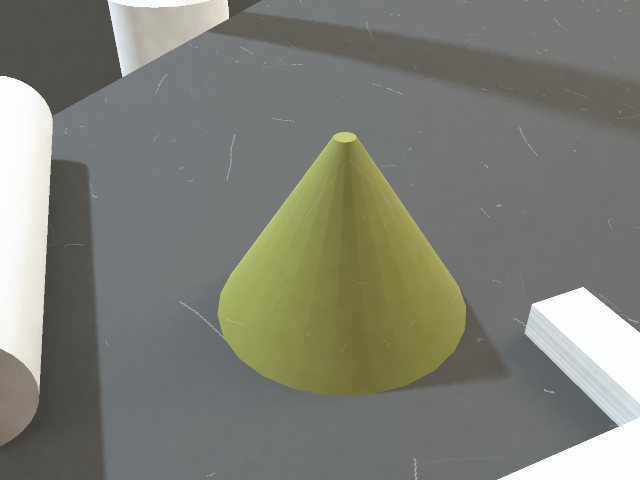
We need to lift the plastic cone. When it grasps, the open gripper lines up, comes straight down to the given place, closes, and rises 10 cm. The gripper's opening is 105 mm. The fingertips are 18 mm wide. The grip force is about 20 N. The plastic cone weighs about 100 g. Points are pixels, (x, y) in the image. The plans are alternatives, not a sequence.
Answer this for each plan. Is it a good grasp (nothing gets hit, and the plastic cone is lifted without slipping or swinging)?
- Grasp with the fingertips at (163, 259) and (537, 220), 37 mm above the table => No
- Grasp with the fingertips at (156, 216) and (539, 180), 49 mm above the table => No
